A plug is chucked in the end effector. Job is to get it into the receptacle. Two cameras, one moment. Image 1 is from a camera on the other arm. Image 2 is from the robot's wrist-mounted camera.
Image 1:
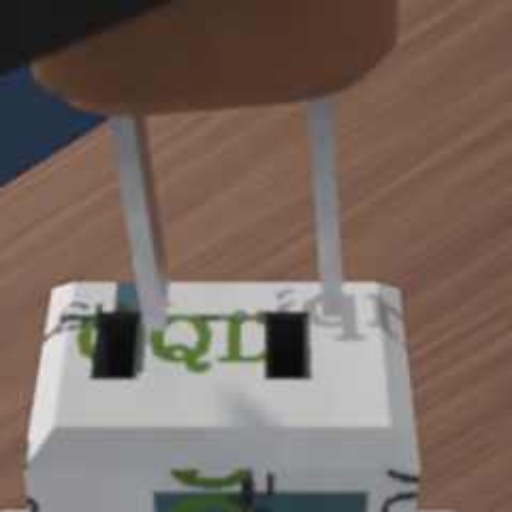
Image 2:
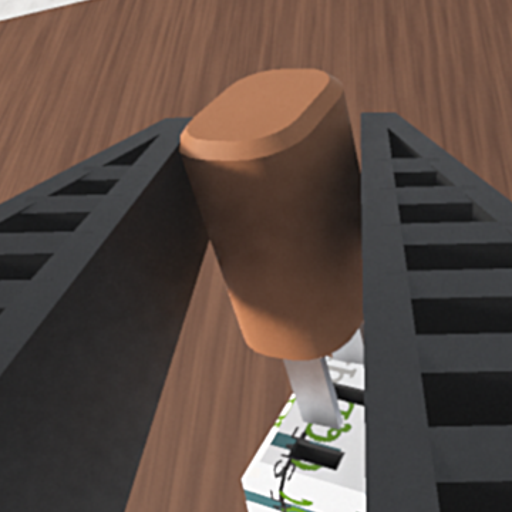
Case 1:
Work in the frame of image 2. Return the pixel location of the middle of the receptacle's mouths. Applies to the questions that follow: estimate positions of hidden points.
(332, 422)
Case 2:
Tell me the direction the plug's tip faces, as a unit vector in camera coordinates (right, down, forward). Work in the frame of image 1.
[0.09, 0.74, 0.67]
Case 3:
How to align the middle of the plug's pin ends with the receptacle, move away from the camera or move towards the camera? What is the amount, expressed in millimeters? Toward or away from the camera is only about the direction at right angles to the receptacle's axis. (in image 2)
towards, 2.7 mm
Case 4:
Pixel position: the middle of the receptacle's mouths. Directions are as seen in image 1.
(202, 344)
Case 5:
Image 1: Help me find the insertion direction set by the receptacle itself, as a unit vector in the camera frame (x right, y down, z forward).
[0.00, 0.69, 0.73]
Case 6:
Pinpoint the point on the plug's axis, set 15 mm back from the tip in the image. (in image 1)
(222, 105)
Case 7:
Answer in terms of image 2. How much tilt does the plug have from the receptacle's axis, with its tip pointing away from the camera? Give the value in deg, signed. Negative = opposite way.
2.5
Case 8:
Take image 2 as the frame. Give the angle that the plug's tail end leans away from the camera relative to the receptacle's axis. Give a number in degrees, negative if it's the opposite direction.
-2.5
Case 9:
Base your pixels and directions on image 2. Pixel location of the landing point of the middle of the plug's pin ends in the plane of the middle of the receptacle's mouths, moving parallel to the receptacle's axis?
(340, 408)
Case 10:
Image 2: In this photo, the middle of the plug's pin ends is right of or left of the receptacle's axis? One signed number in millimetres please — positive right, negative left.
1.6
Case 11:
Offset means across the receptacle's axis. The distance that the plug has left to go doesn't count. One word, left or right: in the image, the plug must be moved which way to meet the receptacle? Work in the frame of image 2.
left
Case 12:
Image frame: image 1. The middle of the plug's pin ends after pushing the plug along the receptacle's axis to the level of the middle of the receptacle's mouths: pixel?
(245, 345)
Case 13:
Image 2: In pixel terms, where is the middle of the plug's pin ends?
(338, 390)
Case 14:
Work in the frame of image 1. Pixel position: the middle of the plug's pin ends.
(244, 303)
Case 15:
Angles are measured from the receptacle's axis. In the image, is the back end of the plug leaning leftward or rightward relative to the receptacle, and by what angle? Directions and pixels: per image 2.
Leftward, 6.2°
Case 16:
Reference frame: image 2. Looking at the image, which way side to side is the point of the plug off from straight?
Right
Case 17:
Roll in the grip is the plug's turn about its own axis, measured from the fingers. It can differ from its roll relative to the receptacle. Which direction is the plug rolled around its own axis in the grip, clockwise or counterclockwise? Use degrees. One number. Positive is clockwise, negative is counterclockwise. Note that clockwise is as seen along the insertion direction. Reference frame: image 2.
21.1
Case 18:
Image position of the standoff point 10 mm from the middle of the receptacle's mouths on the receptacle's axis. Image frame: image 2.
(326, 375)
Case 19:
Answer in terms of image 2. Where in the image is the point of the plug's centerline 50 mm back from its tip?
(265, 119)
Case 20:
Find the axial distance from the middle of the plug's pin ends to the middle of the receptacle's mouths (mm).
3.8 mm
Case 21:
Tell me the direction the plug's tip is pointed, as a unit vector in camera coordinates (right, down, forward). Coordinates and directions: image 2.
[0.18, 0.87, 0.47]
